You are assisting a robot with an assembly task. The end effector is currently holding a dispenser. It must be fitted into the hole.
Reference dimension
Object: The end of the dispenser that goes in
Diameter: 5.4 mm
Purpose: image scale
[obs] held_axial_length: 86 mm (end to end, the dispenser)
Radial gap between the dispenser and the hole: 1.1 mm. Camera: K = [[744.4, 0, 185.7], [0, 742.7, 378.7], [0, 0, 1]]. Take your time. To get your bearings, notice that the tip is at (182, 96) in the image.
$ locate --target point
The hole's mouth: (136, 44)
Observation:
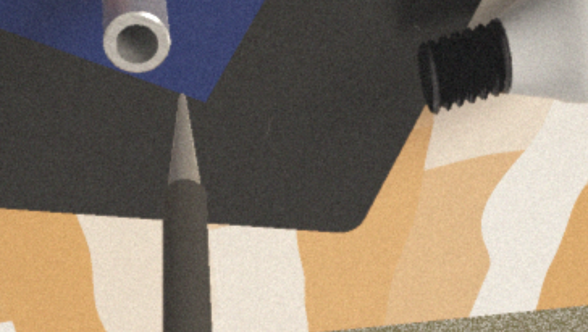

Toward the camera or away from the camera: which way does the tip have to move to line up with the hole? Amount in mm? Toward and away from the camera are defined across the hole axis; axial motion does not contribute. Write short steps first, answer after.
Tip at (182, 96), hole at (136, 44)
Gap along the axis ≈ 10.6 mm
Pushed straight in, it lands at (177, 58)
Its miss has a component of 17.6 px away from the camera
Scale that way ≈ 5.02 px/mm
Offset = 17.6 / 5.02 = 3.5 mm
Answer: 3.5 mm toward
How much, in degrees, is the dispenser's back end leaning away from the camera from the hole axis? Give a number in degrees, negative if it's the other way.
0
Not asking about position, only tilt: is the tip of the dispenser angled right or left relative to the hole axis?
right
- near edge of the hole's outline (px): (134, 24)
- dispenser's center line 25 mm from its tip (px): (184, 200)
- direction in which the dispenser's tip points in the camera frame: [-0.02, -0.85, 0.52]
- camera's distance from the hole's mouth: 14.5 cm
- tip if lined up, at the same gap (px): (139, 82)
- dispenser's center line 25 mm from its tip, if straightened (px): (194, 199)
